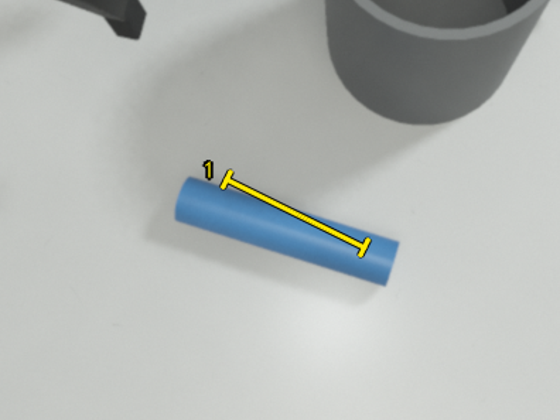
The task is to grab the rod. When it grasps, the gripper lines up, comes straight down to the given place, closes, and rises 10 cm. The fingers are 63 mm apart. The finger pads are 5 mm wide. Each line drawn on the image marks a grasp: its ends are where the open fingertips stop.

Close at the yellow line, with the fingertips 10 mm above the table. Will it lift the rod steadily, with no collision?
No.
